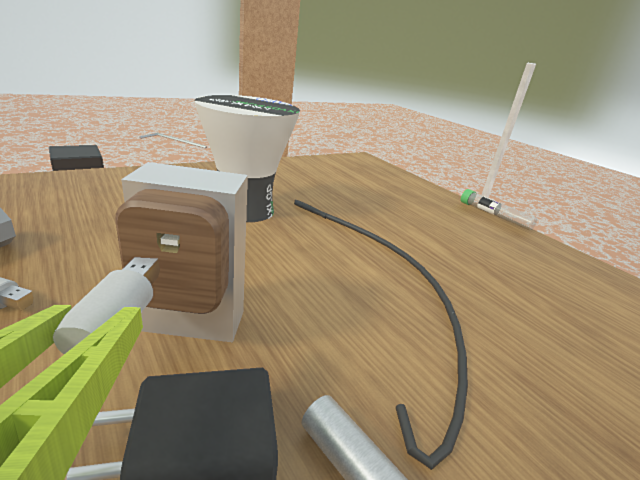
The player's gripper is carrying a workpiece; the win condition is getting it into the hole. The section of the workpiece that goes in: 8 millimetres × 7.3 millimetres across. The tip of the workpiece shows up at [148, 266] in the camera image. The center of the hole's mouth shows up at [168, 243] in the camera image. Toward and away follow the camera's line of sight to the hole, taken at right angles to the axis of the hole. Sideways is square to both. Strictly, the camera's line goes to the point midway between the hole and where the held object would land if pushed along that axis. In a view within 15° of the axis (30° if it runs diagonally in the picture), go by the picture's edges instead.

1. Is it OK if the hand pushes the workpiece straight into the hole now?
No. Turn the workpiece 6° clockwise, as seen from its tail end. Then push it straight in.
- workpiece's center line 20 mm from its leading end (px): [116, 302]
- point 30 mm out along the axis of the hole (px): [130, 289]
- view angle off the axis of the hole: 37°
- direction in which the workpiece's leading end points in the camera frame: [0.07, -0.46, 0.89]
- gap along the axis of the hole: 17.1 mm
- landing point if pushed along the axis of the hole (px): [168, 243]
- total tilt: 2°
